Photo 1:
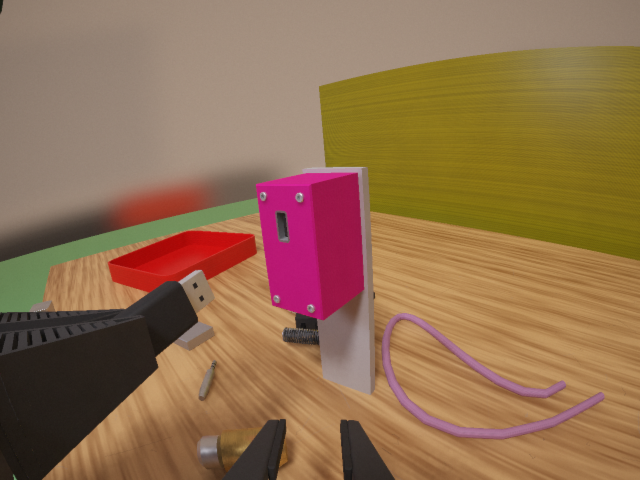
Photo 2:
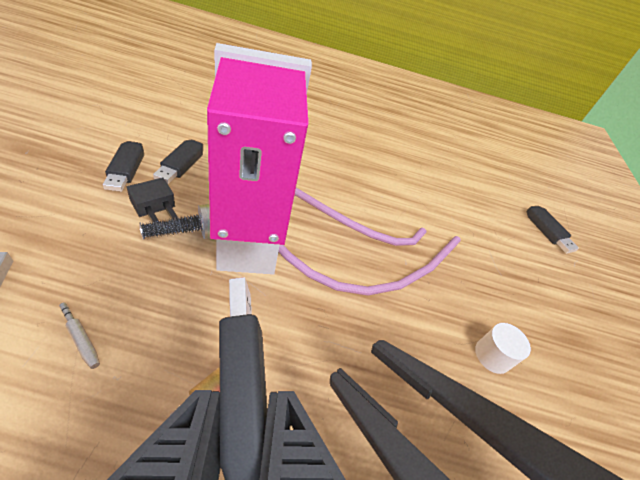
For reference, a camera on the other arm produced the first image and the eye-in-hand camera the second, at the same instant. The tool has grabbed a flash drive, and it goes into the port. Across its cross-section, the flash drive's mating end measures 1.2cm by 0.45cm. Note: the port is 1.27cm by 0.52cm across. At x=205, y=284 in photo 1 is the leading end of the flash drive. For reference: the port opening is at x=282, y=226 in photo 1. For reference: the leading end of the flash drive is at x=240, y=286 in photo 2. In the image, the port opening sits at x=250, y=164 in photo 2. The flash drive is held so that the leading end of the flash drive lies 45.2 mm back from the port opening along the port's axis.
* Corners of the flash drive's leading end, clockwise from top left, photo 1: x=195, y=270, x=202, y=269, x=215, y=298, x=208, y=298
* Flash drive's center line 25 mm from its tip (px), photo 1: x=155, y=321
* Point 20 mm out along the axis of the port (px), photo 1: x=249, y=239
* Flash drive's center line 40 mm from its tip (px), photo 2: x=246, y=437
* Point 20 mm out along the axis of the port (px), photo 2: x=246, y=203
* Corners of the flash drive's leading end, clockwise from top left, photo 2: x=228, y=278, x=245, y=276, x=250, y=294, x=236, y=295
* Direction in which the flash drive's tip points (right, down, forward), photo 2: [-0.15, -0.84, 0.52]
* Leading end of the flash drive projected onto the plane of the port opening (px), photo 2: x=250, y=186
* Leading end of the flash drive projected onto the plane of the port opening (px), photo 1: x=285, y=248
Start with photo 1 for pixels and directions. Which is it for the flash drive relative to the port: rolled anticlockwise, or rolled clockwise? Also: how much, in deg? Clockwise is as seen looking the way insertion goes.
Anticlockwise, 11°
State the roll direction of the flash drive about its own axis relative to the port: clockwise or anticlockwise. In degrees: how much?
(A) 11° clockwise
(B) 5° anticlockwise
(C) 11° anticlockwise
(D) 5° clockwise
C
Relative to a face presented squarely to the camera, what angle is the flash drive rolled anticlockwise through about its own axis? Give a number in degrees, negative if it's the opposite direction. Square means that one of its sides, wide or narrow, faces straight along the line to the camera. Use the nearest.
-19
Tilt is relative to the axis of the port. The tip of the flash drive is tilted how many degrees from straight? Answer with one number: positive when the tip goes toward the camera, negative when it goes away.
-3°
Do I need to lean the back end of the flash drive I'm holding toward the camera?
No.
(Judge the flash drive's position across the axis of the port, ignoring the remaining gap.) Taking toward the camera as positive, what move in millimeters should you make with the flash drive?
3.2 mm
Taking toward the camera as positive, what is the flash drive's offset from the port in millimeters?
-3.2 mm
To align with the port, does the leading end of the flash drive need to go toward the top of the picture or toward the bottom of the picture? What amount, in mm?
Up, 9.6 mm
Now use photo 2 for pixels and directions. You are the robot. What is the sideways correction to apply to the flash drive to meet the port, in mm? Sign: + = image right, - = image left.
-0.8 mm
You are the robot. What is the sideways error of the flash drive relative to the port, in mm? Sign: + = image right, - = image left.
+0.8 mm
